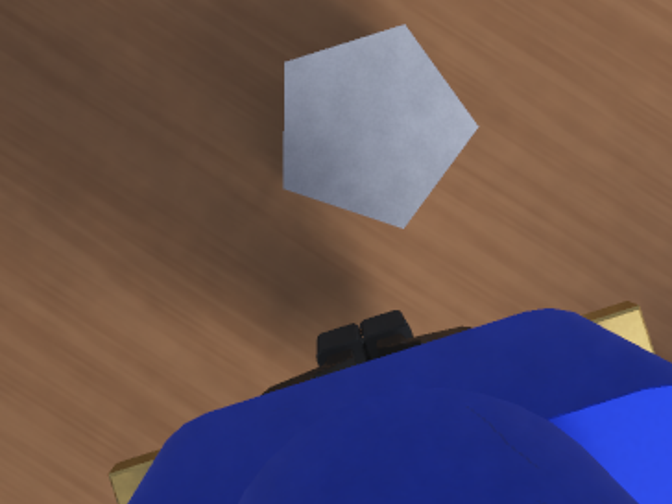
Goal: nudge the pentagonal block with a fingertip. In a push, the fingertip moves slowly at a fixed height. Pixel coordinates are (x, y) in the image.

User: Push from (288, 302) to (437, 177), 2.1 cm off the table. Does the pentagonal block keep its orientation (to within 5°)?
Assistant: No.
